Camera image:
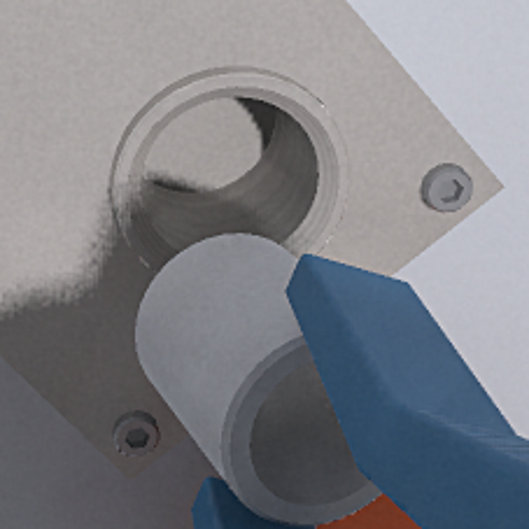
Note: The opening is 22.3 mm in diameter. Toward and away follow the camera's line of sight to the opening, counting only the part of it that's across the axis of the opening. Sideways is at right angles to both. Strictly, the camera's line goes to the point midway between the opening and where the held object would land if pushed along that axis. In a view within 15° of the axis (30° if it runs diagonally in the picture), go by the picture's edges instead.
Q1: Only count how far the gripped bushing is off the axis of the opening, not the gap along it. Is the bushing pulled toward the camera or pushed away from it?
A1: pushed
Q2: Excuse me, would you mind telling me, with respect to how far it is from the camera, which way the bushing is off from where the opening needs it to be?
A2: Too far from the camera
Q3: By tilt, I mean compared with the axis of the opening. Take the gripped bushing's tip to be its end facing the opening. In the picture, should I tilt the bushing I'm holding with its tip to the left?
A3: No
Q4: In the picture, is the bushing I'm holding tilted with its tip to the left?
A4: Yes
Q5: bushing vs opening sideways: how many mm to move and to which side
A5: 7.7 mm, right
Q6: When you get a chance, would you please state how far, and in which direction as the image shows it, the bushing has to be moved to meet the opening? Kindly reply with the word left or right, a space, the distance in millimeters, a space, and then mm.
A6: right 7.7 mm
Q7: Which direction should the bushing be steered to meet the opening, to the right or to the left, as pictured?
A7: It should be steered to the right.
